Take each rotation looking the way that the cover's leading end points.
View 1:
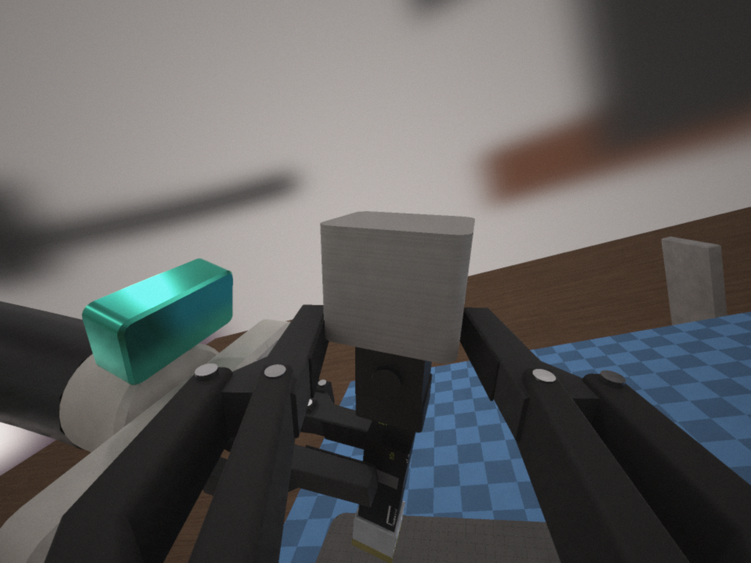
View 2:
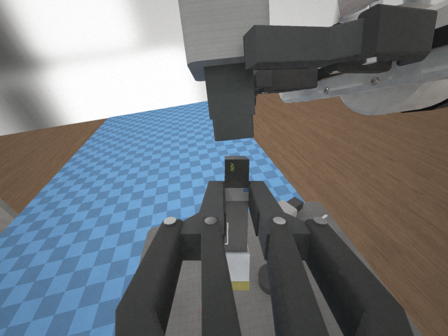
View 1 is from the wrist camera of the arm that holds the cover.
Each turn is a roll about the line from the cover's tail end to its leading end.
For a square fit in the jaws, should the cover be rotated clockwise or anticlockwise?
Anticlockwise

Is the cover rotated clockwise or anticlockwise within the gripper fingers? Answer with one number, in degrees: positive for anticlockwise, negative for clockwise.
-18
